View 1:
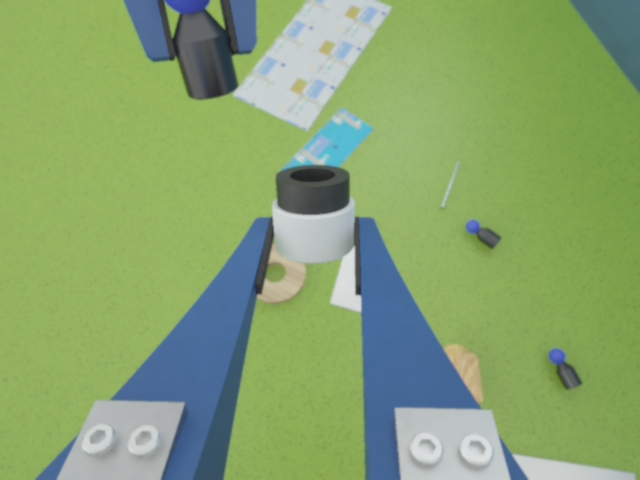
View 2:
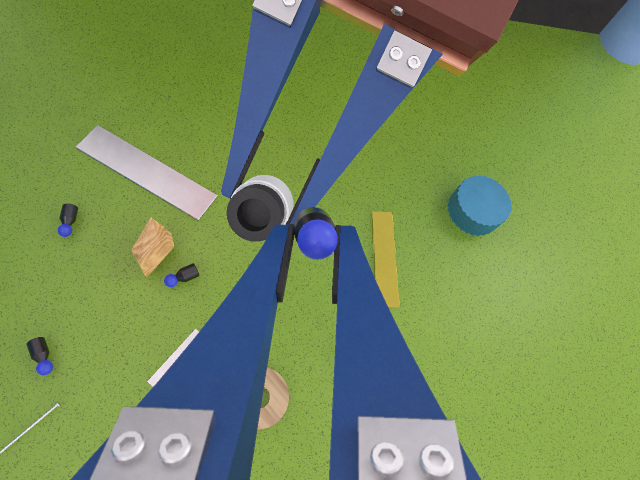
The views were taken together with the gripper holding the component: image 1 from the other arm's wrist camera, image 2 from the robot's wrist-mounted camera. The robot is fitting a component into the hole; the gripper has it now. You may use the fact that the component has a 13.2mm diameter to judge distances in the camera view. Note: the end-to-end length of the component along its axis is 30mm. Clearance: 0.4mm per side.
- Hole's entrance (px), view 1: [312, 175]
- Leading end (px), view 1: [213, 91]
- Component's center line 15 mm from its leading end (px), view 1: [197, 28]
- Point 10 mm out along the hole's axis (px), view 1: [311, 142]
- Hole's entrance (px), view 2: [253, 215]
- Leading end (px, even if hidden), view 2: [313, 225]
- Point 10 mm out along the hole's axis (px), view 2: [247, 221]
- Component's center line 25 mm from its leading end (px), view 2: [317, 240]
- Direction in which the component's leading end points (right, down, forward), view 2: [-0.07, -0.20, 0.98]
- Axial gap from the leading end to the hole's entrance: 26.7 mm
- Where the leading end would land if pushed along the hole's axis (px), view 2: [320, 208]
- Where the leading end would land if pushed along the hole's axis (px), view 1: [225, 191]
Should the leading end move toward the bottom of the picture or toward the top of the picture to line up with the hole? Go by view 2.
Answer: Down
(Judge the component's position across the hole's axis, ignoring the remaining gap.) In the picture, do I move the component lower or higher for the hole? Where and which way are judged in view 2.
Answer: Move it lower in the picture.
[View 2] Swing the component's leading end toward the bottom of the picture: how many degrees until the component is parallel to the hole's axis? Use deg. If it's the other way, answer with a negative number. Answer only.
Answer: -5.4
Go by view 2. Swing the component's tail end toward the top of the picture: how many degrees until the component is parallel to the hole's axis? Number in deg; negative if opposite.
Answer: -5.4
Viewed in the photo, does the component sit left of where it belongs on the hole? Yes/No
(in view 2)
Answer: No
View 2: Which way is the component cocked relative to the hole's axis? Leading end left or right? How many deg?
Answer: Left, 9.3 deg
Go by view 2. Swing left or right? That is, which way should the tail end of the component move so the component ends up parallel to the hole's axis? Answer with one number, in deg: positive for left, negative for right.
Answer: 9.3
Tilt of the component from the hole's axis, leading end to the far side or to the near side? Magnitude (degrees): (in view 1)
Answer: Far side, 7.8 deg
